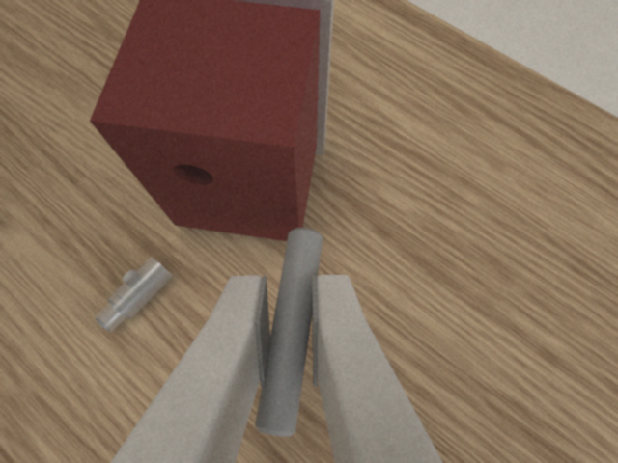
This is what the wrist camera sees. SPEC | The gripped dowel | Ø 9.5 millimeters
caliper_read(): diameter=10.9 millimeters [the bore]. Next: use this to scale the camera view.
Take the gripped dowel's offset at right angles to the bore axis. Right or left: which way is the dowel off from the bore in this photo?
It's off to the right.
